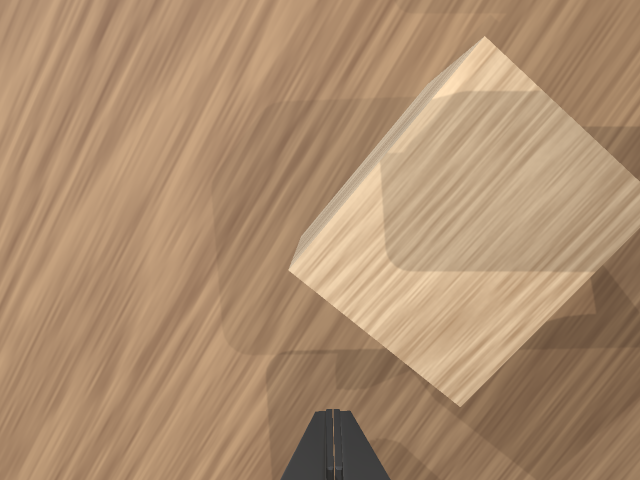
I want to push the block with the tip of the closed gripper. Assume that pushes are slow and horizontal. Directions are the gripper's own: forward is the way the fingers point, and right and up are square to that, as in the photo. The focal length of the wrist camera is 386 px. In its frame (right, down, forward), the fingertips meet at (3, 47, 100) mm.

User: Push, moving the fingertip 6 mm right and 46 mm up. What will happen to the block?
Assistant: It slides, and turns clockwise by about 15° (seen from above).
